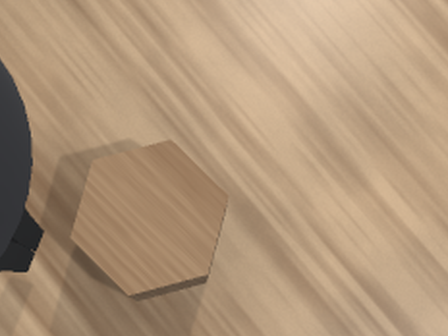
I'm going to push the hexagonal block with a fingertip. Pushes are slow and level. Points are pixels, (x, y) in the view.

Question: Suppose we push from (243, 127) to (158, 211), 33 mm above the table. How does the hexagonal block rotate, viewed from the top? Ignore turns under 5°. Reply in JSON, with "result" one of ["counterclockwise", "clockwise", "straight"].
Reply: {"result": "straight"}
